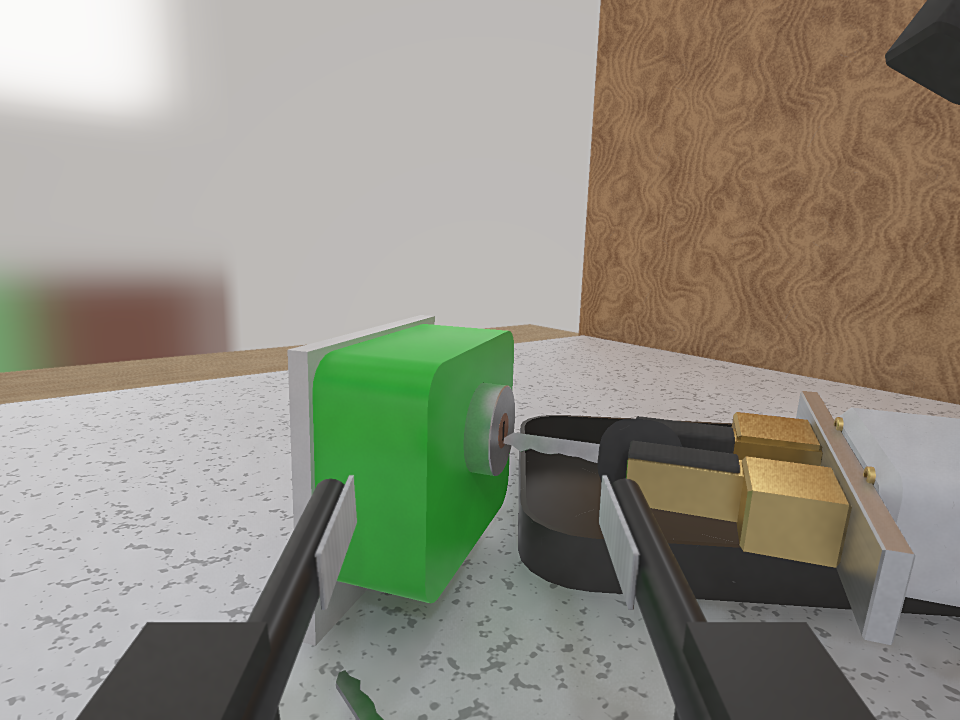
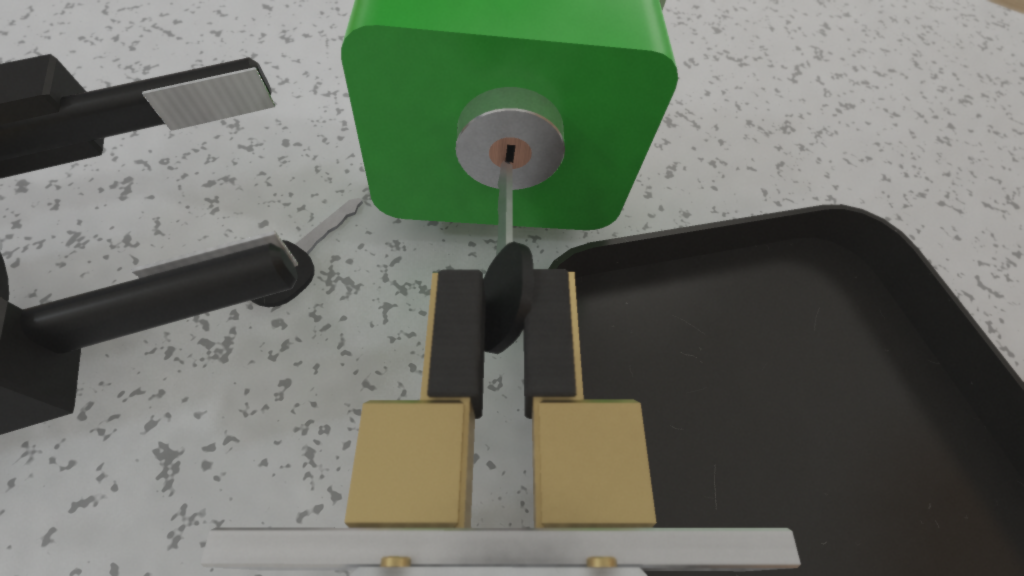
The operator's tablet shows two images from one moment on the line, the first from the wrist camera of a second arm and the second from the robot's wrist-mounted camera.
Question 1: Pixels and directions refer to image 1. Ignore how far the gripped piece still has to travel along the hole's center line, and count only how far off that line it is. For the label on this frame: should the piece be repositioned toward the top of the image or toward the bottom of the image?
Top
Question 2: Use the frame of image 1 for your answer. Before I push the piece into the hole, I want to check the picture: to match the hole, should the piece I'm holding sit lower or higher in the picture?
higher
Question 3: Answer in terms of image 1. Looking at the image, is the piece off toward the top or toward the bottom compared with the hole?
It's off toward the bottom of the image.
